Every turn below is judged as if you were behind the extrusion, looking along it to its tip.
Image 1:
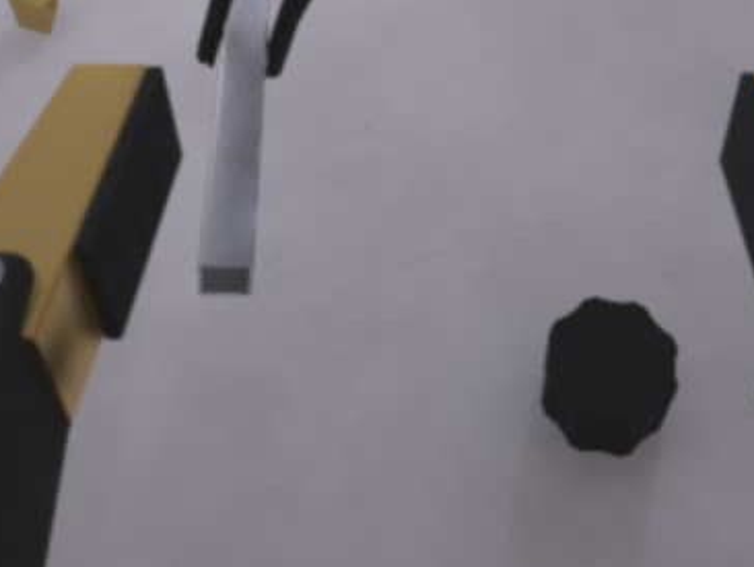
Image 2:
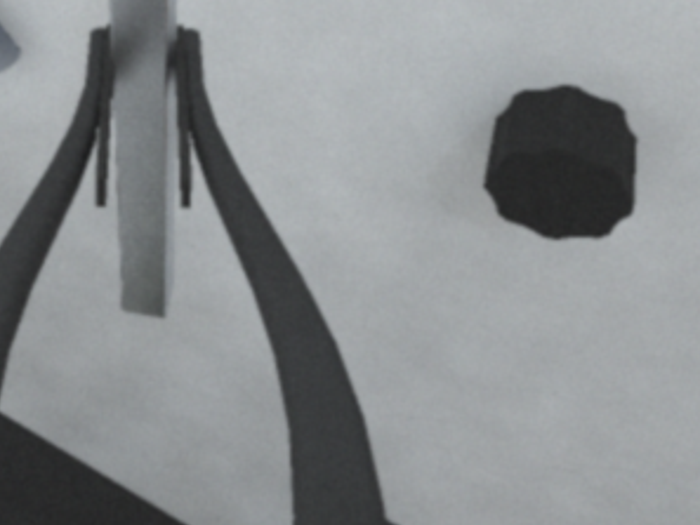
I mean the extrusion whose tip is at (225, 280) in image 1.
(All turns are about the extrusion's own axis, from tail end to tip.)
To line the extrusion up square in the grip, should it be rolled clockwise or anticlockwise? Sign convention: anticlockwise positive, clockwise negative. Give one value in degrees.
+11
